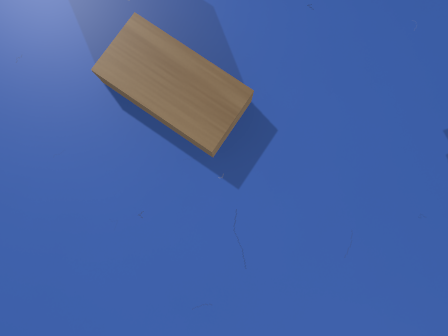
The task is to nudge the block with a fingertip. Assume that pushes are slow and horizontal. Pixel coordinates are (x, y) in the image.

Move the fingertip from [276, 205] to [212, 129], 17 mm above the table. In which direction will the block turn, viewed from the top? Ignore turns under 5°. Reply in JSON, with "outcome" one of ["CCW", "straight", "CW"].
{"outcome": "straight"}
